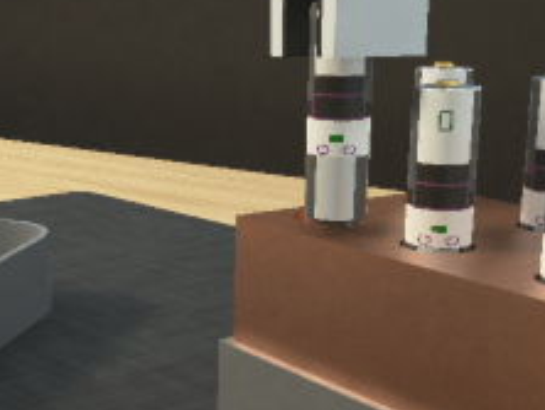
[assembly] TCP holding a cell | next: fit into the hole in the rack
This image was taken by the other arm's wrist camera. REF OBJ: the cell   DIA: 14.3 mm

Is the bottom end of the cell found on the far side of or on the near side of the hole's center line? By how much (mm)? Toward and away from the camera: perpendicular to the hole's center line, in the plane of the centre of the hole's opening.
Hard to tell from this view: somewhere between 20.0 mm to the near side and 6.0 mm to the near side. A closer look or another angle would help.
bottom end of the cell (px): x=334, y=219
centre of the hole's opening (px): x=326, y=217
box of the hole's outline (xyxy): [292, 210, 360, 223]
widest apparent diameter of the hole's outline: 67 px
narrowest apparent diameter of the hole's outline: 13 px
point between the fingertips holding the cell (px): x=345, y=55
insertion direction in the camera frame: [0.01, 0.97, 0.25]
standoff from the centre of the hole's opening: 2.8 mm
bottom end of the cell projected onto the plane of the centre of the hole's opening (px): x=334, y=230
